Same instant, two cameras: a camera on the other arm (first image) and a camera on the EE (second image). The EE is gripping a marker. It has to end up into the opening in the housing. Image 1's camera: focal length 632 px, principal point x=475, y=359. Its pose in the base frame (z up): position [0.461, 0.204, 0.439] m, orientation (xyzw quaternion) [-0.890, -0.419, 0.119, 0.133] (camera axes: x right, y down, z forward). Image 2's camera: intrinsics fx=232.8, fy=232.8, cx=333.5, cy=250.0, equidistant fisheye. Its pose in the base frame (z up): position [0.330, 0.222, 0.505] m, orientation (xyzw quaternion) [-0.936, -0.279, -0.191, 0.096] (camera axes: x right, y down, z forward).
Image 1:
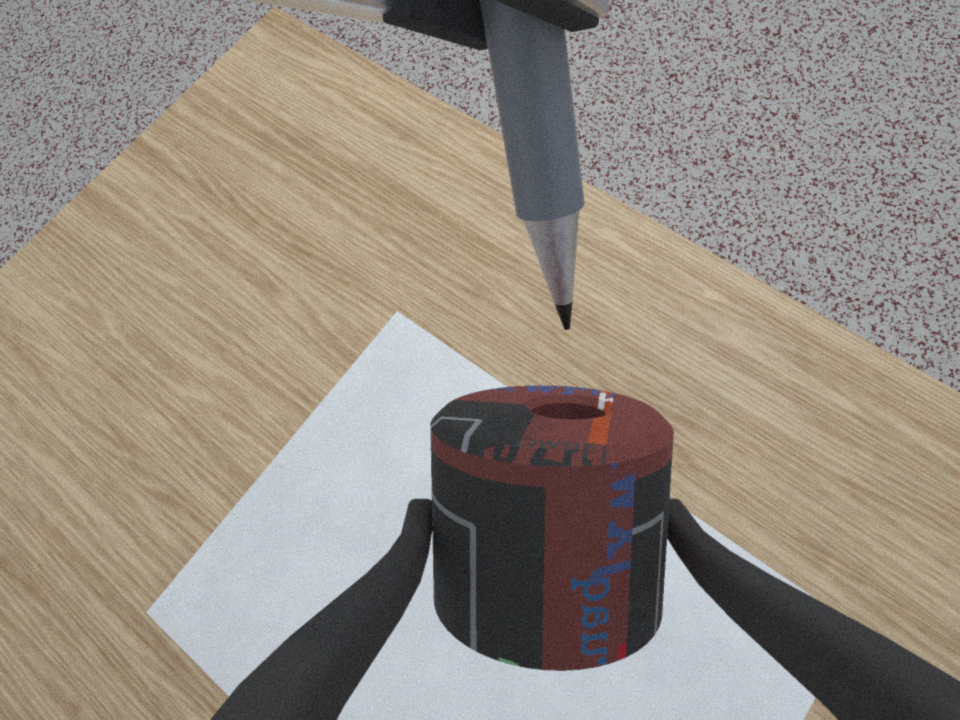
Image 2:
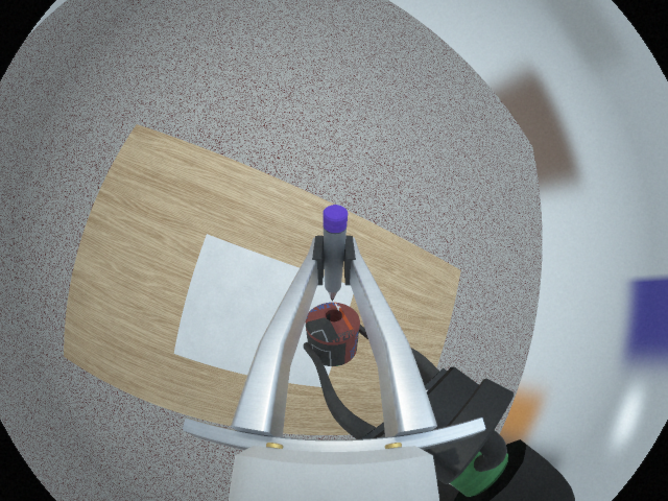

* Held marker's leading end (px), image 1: x=567, y=328
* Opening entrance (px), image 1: x=568, y=406
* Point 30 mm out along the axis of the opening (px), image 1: x=571, y=276
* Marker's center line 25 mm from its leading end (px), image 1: x=552, y=224
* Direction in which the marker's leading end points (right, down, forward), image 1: [0.19, 0.85, 0.49]
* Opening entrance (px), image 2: x=333, y=314
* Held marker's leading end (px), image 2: x=332, y=300
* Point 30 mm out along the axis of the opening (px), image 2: x=333, y=291
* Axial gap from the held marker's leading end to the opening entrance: 1.80 cm
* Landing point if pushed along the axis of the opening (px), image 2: x=332, y=313
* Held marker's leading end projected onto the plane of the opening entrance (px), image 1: x=565, y=404

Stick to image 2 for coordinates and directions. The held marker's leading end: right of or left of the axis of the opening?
Left

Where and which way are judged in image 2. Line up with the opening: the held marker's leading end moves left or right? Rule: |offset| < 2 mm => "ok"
ok

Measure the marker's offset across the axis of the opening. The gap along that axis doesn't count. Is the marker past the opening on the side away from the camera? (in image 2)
Yes

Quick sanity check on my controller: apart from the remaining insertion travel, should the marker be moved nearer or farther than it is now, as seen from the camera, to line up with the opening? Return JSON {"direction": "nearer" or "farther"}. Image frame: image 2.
{"direction": "nearer"}

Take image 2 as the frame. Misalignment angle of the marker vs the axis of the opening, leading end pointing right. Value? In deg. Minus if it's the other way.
-1

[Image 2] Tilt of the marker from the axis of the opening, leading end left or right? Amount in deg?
1 deg left

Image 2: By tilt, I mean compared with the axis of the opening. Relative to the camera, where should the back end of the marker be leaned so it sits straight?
Away from the camera

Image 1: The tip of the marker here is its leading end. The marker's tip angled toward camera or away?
away

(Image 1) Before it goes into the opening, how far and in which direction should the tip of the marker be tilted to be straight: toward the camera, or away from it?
19° toward the camera
